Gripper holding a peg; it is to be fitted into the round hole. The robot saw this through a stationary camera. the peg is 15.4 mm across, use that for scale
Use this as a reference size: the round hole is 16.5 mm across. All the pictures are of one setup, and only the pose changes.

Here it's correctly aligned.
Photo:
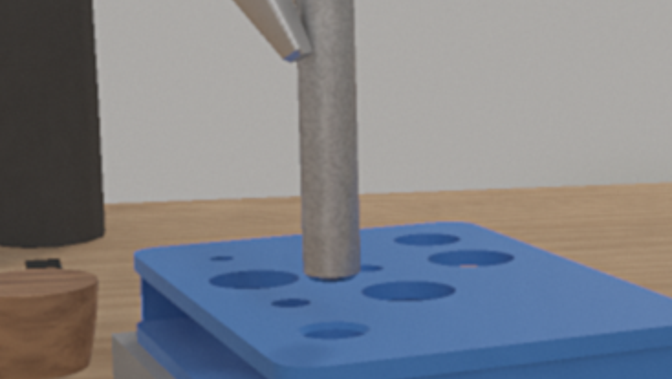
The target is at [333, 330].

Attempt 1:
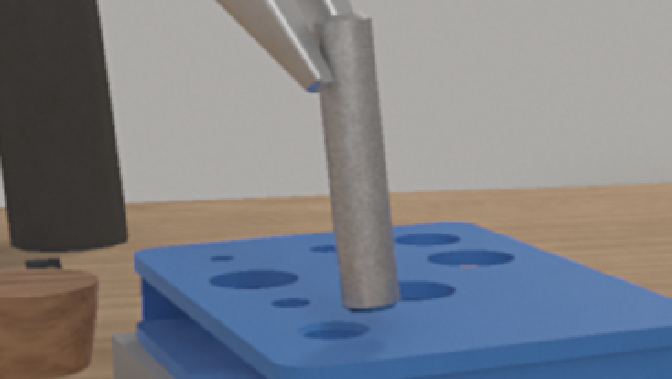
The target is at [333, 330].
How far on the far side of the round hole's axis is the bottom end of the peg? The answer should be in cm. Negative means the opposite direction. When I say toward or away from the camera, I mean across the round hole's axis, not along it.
-0.58

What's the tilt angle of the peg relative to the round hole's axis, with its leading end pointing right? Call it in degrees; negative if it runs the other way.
5
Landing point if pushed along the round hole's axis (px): [372, 334]

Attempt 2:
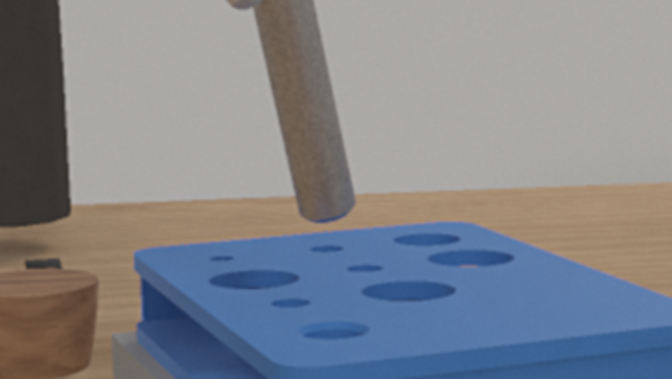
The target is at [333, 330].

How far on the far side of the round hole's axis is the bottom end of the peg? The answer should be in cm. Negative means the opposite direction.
0.01

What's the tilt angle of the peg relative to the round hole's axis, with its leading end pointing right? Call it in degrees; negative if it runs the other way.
10
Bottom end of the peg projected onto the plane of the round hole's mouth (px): [331, 330]

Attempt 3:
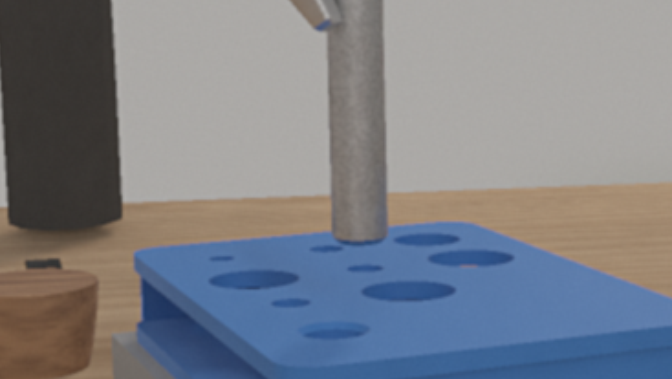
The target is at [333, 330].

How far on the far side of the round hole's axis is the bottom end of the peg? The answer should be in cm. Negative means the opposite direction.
1.49

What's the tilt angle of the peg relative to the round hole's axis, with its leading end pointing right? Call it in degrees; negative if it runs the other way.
0
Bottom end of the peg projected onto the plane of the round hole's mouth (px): [362, 316]

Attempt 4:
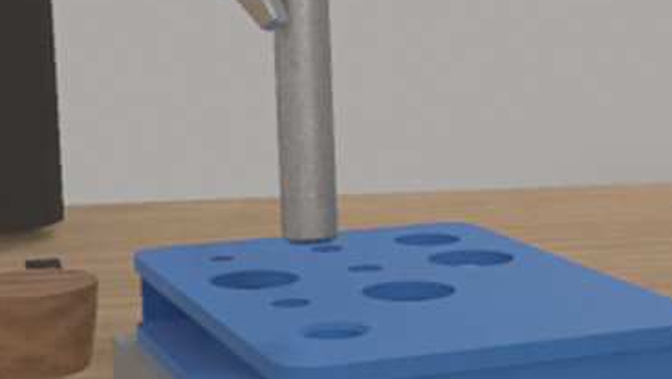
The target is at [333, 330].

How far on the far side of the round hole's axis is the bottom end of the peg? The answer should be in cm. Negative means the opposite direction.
1.24

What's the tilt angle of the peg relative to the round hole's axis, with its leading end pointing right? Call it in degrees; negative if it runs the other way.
1
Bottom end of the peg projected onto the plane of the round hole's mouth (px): [312, 320]

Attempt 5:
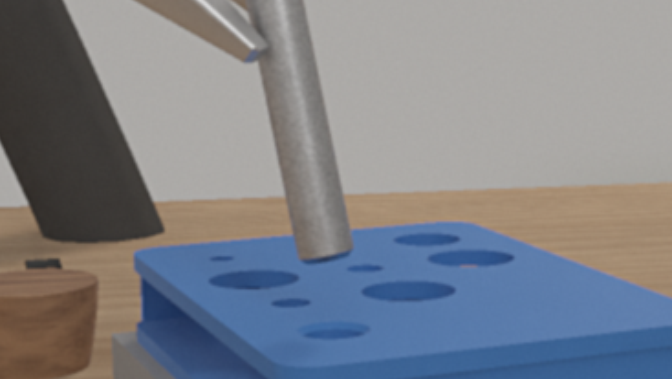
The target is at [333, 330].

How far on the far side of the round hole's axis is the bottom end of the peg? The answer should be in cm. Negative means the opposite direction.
0.73

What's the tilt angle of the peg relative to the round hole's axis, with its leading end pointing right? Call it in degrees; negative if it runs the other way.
10
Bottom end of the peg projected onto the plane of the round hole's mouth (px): [329, 324]

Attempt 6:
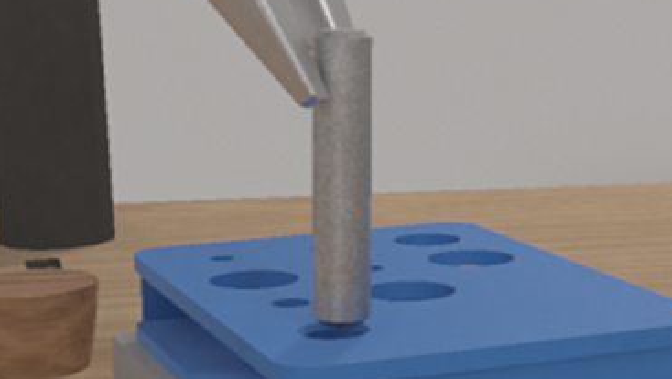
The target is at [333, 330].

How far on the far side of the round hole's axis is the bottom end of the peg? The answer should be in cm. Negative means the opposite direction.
-0.16

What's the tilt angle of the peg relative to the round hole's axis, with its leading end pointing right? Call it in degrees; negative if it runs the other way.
-2
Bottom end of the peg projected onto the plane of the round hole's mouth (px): [341, 331]

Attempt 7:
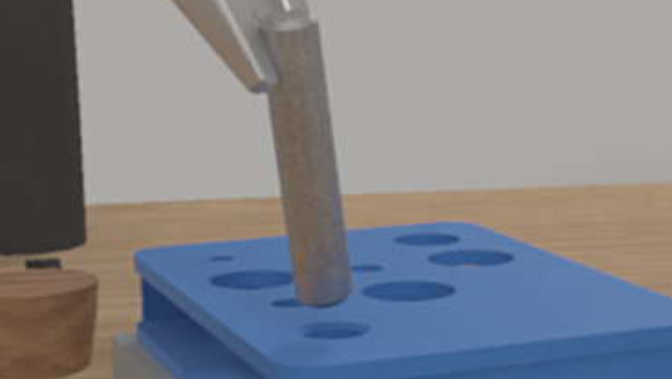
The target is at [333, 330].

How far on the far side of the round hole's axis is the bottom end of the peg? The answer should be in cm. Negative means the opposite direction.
-0.29

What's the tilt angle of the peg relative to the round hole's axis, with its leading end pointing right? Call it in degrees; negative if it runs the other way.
6
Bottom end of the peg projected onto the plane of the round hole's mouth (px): [326, 333]
